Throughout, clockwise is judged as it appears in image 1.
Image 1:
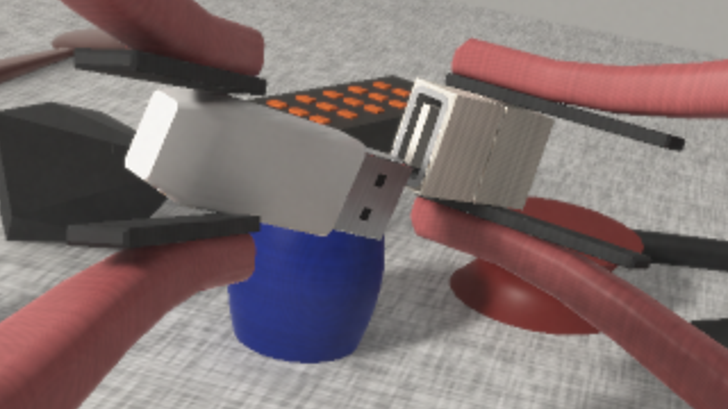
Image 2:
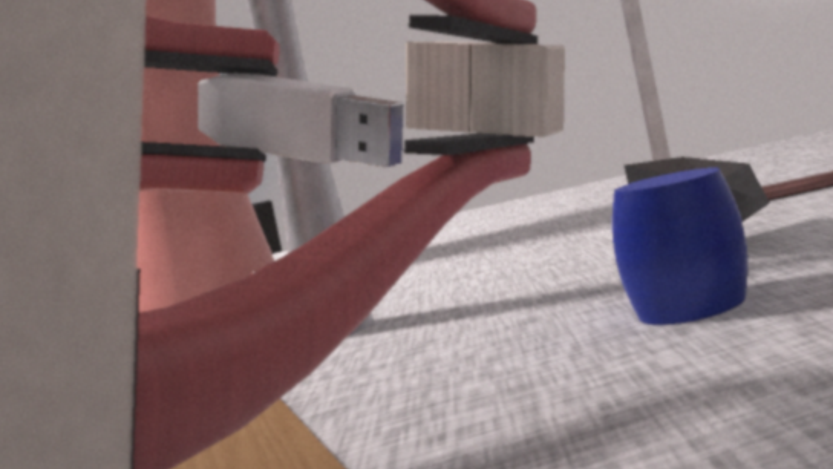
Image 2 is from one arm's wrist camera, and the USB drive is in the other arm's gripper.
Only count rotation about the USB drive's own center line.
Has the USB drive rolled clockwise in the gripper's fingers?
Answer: yes
